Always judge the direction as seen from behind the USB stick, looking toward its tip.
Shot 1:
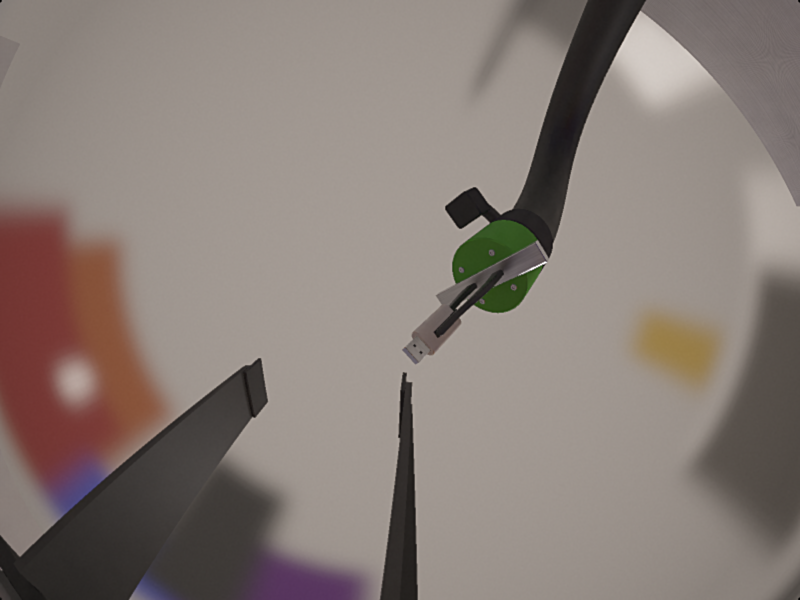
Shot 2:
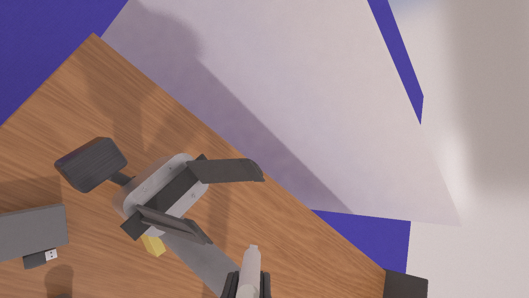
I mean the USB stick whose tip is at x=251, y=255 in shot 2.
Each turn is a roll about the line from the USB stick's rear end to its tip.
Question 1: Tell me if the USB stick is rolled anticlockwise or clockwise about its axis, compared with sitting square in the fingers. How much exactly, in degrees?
11.3° clockwise
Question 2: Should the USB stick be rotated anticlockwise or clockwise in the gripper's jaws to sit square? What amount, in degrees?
11.3° anticlockwise
